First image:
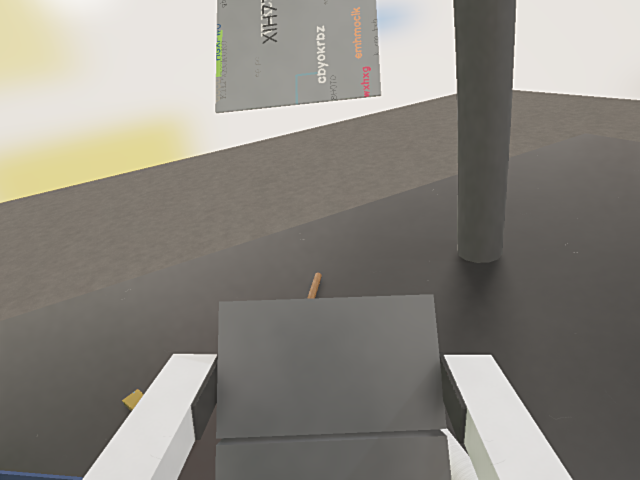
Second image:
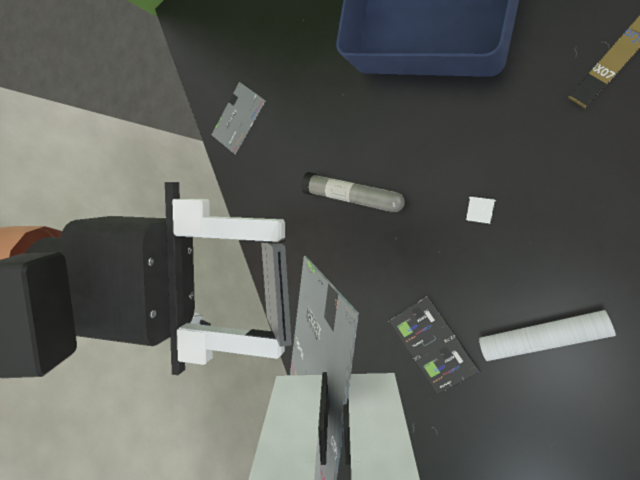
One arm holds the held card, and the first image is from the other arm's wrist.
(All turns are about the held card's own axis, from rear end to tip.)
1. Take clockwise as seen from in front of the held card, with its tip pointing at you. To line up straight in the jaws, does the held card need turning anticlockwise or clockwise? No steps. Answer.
Clockwise
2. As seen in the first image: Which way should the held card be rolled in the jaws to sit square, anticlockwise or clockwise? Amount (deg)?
Clockwise, 9.9°
